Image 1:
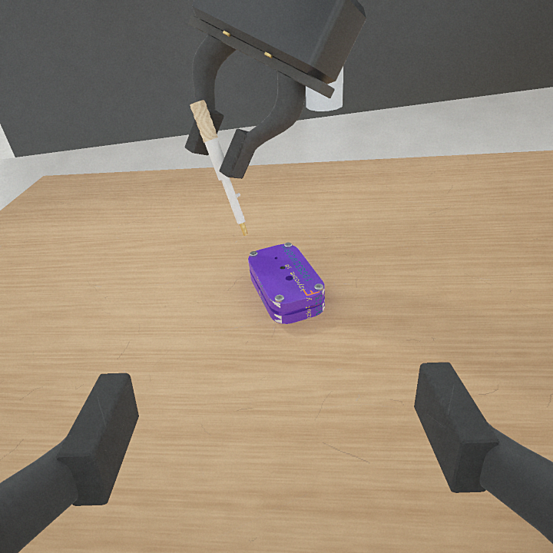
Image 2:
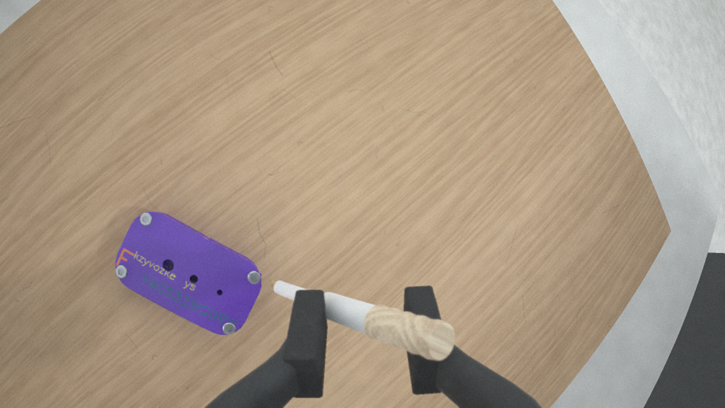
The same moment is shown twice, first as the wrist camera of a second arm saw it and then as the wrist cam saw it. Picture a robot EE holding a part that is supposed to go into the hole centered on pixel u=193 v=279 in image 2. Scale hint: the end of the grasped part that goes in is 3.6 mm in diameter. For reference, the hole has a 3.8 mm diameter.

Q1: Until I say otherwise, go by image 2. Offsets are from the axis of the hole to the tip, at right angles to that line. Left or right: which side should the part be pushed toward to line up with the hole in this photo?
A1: left

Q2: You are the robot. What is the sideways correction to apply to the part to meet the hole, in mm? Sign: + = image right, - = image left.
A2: -34.5 mm

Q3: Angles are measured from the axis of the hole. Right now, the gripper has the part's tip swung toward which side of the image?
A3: Left

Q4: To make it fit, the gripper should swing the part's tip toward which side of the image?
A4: Right

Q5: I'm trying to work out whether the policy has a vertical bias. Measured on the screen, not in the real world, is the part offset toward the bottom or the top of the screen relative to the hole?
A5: Bottom
